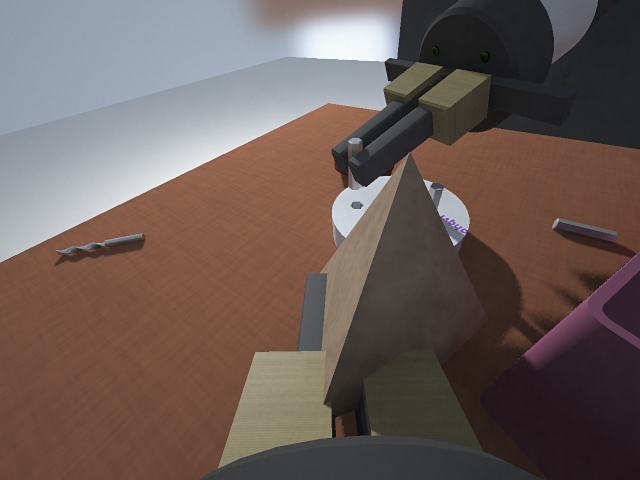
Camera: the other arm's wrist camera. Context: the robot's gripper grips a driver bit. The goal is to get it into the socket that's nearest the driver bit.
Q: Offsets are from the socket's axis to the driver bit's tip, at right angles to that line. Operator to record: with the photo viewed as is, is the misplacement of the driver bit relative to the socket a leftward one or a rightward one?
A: Leftward
